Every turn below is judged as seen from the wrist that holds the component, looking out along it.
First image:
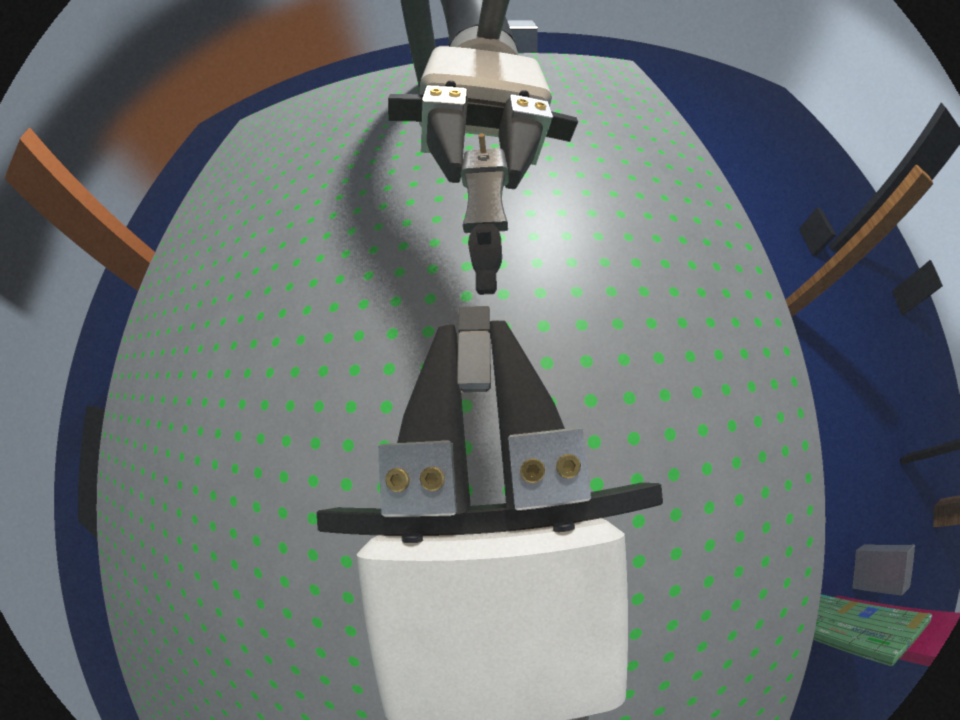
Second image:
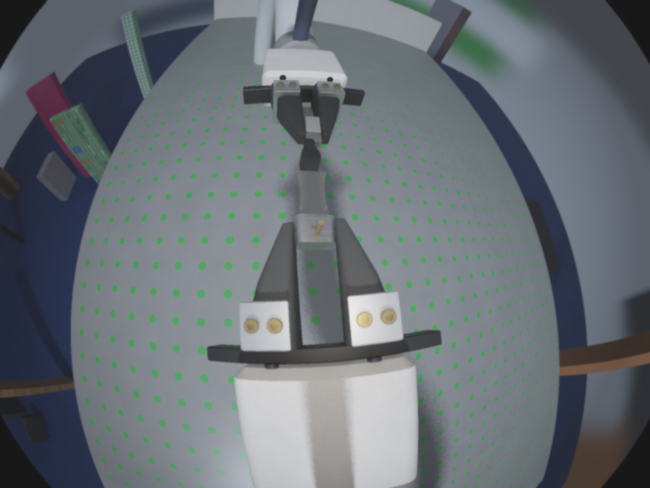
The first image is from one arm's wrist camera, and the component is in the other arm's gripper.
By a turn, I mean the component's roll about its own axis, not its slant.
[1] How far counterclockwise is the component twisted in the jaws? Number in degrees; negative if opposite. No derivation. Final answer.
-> -13
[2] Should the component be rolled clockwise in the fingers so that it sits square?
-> No
